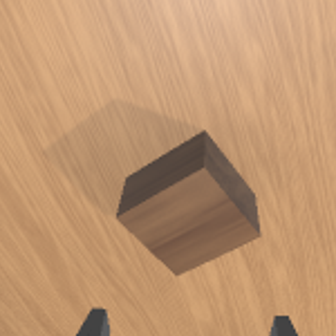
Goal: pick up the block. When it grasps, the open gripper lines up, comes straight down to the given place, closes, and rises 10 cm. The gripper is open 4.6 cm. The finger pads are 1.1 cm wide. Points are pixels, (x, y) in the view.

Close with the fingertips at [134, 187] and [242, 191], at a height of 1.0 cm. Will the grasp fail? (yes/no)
yes
